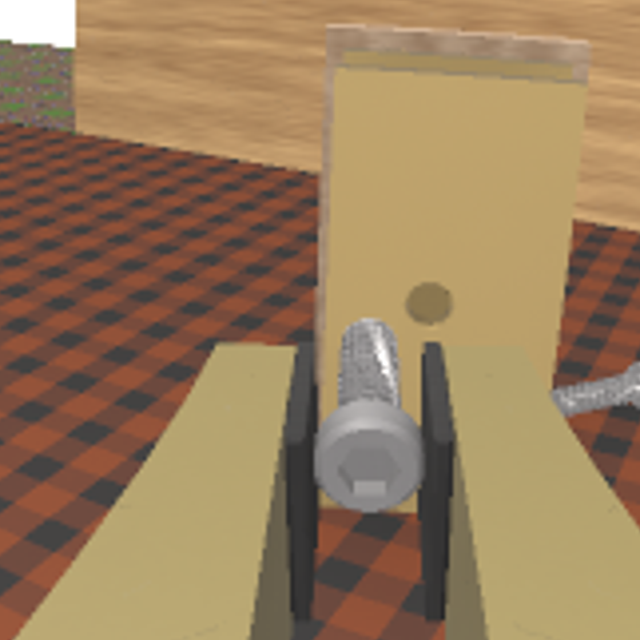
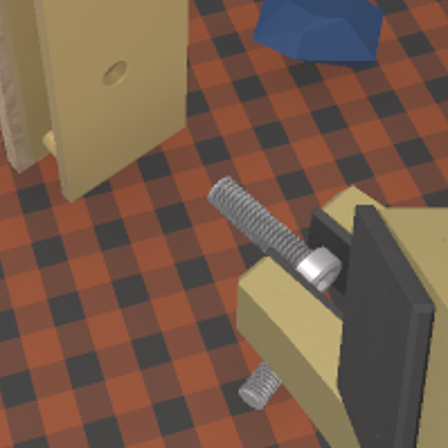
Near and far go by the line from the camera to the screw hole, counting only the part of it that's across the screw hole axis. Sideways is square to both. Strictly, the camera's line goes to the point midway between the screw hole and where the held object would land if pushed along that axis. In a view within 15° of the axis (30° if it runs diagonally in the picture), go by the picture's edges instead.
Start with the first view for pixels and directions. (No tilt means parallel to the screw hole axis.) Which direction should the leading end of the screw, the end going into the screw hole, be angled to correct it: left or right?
right
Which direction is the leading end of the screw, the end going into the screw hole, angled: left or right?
left
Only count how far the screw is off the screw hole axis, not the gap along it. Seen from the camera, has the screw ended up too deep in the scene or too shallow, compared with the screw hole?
Too shallow
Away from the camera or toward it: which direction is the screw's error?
Toward the camera.
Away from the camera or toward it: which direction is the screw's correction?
Away from the camera.
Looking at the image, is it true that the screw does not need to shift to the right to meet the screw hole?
No
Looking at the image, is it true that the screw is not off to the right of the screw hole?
Yes
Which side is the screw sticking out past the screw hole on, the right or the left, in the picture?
left
